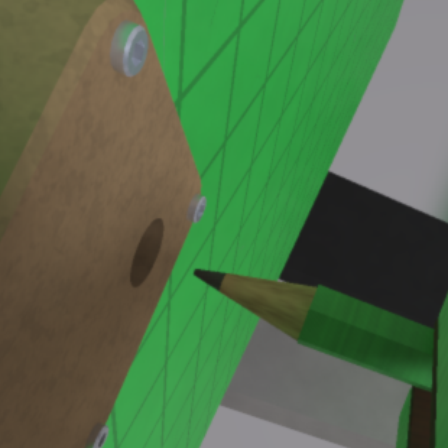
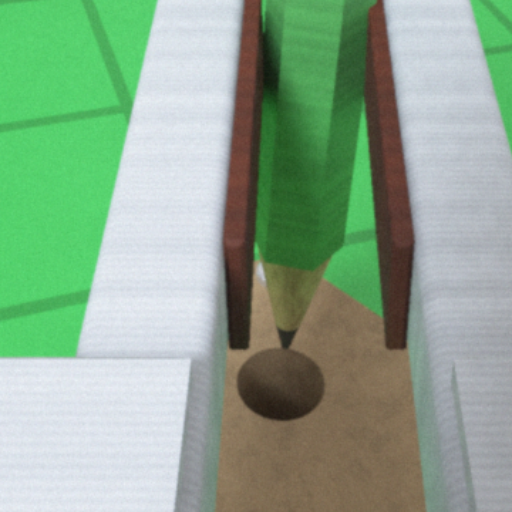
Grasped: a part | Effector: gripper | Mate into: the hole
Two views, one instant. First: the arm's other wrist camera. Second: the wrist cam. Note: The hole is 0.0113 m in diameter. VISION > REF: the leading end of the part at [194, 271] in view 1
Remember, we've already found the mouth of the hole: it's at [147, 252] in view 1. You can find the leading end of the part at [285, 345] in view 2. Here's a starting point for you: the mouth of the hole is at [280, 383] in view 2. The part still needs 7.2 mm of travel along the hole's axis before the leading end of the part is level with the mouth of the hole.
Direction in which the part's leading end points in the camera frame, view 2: [-0.08, 0.84, 0.54]
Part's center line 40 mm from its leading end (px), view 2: [312, 81]
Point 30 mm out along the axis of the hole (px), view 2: [298, 206]
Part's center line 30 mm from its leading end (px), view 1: [376, 340]
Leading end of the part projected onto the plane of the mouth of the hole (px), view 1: [147, 253]
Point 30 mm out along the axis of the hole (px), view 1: [335, 323]
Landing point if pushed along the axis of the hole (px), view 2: [281, 383]

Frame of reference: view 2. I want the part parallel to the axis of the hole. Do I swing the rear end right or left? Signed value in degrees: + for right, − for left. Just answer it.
0.0
